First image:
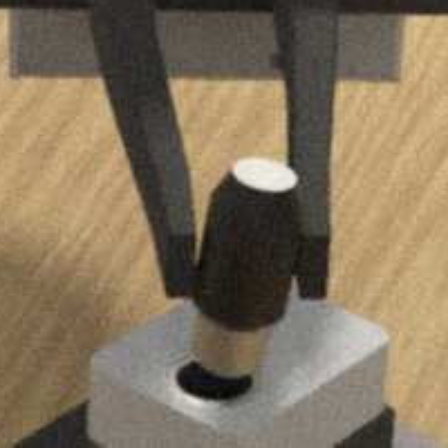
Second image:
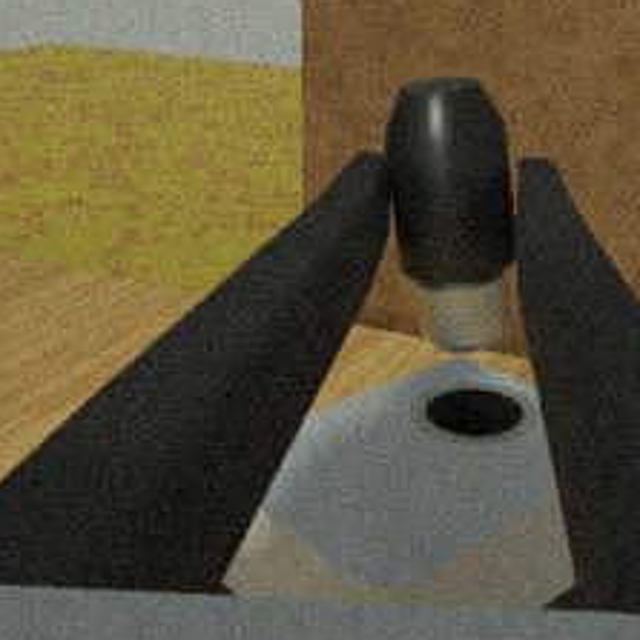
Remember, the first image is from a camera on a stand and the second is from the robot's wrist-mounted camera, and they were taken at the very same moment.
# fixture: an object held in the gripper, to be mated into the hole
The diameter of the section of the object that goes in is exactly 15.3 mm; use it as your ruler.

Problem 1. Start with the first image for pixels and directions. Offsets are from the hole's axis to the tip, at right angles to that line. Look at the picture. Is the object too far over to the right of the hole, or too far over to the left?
right
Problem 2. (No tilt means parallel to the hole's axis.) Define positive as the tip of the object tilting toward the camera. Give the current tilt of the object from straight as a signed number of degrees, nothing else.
2
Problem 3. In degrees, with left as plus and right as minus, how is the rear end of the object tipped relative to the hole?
-7°
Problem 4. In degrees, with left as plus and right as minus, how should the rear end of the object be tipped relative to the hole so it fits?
+7°
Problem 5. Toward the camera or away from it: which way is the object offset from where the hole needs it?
Toward
